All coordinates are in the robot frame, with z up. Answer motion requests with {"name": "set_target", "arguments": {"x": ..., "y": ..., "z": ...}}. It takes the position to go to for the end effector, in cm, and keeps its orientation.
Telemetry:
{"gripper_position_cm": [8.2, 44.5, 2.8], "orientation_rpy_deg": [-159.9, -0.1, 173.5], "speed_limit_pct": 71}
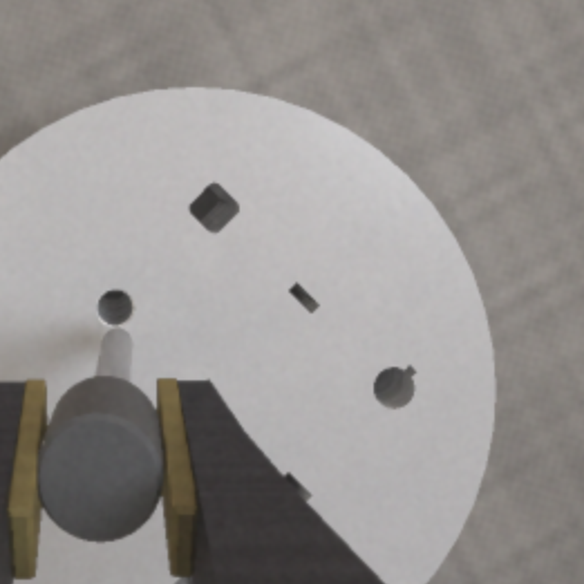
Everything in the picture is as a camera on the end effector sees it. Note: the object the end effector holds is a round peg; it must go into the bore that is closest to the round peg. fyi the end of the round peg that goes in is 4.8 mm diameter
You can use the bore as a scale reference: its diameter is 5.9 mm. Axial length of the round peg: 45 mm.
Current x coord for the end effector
8.2
